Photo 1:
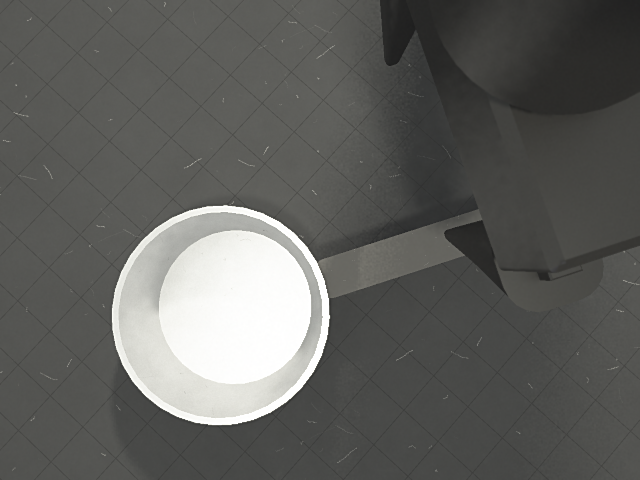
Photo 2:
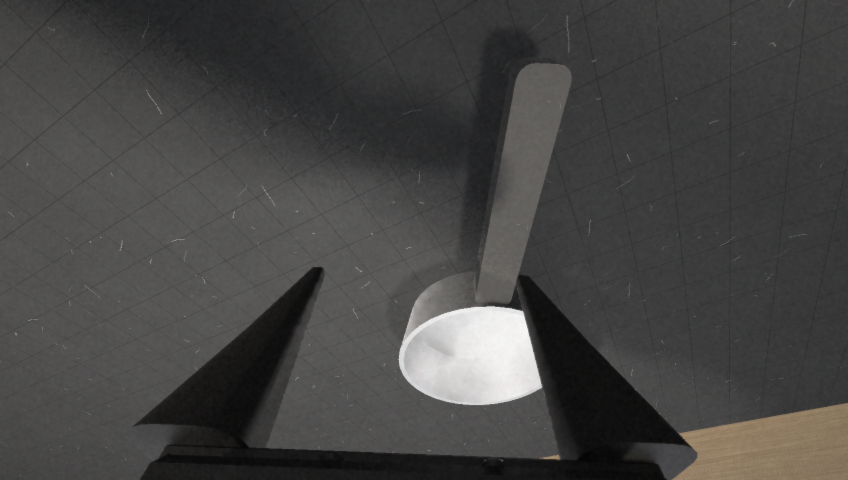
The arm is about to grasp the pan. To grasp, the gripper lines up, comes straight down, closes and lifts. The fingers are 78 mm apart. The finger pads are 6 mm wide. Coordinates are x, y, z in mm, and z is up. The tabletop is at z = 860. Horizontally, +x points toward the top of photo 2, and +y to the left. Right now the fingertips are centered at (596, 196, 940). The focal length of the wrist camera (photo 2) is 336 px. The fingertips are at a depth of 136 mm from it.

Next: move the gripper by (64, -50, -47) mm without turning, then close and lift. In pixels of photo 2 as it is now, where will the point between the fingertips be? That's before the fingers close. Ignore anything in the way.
(547, 80)

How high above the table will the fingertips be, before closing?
33 mm

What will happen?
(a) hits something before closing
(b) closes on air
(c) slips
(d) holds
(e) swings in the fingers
e

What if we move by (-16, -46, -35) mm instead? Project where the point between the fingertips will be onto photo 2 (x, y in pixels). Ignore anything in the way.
(511, 254)

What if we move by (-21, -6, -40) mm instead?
(433, 253)

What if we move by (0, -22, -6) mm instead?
(473, 266)

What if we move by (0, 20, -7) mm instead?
(374, 264)

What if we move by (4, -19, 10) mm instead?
(469, 287)

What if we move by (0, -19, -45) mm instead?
(459, 216)

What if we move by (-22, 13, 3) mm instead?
(390, 317)

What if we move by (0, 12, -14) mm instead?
(394, 253)
